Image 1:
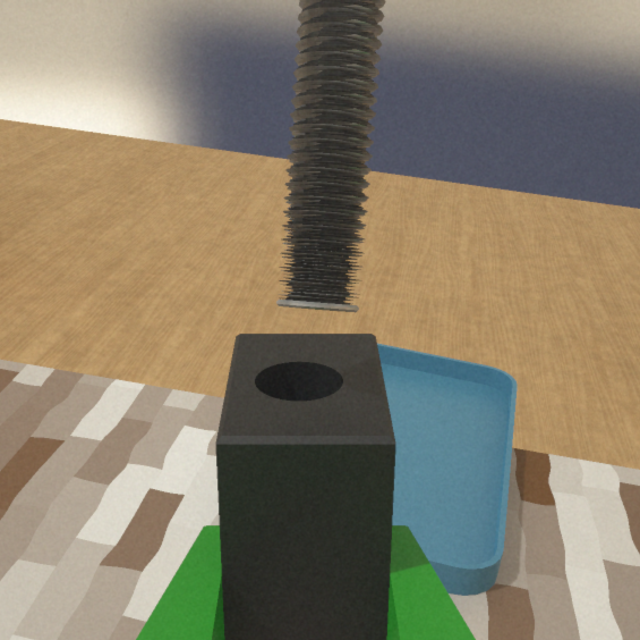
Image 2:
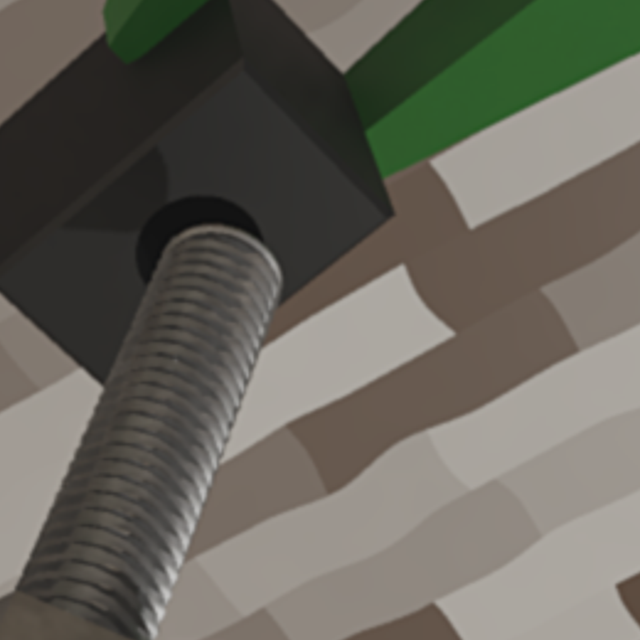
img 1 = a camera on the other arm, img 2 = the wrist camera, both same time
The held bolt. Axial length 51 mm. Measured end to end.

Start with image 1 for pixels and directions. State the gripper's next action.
Tilt the held bolt's tail end 5° left and 21° towards the camera, pivoting on its tip. Shift the held bolt 2.2 mm left and 3.4 mm away from the camera. Then guide it straight in.
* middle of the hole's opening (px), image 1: (298, 380)
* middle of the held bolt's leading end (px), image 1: (317, 309)
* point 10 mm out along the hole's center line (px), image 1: (298, 305)
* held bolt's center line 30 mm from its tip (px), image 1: (338, 48)
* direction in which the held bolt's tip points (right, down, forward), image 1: [-0.08, 1.00, 0.03]
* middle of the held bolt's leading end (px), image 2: (223, 272)
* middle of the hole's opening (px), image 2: (199, 253)
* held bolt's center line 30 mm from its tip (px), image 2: (115, 537)
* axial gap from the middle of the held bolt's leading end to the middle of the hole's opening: 10.9 mm
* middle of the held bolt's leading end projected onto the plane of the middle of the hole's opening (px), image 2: (212, 211)
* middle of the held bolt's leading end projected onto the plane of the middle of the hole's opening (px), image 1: (316, 392)
